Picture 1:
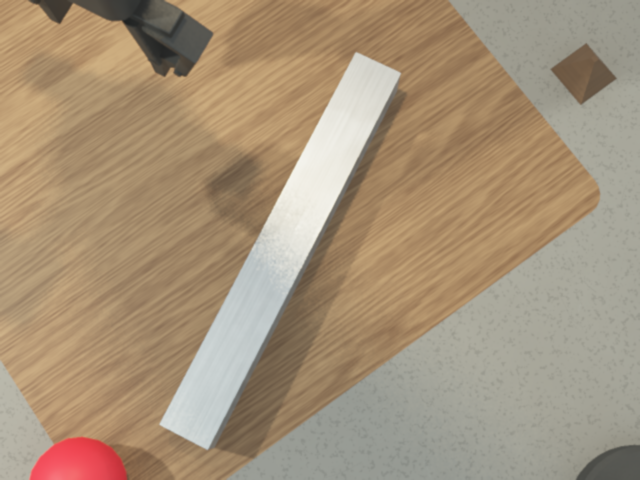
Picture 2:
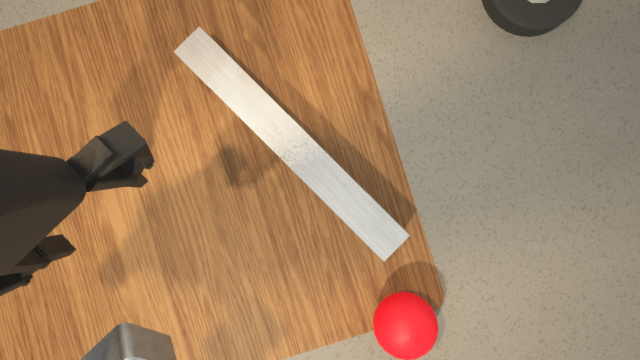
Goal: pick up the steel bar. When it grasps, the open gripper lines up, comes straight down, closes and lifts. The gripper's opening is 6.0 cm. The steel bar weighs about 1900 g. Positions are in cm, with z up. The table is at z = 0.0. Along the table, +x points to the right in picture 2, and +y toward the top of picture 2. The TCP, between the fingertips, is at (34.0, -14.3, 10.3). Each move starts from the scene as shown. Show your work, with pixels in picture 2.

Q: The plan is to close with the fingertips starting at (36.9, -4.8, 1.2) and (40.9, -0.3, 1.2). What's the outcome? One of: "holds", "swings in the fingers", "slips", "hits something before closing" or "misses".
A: Open fingertips: (190, 102) and (234, 54)
Their height above the table: 1.2 cm
Way in: clear.
The fingers overlap it by 1.8 cm from their tips.
Width at the pads: 3.2 cm
Once gripped, the pads press on it head-on.
Weight: about 1900 g
Center of mass: (291, 144), 9.5 cm horizontally from the middle of where it's gripped
That's more twist than the pads can resist.
Answer: swings in the fingers

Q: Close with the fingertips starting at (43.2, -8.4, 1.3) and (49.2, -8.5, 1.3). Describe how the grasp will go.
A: Open fingertips: (258, 142) and (324, 143)
Their height above the table: 1.3 cm
Way in: a finger hits the steel bar at (255, 132).
Answer: A finger hits the steel bar on the way in.
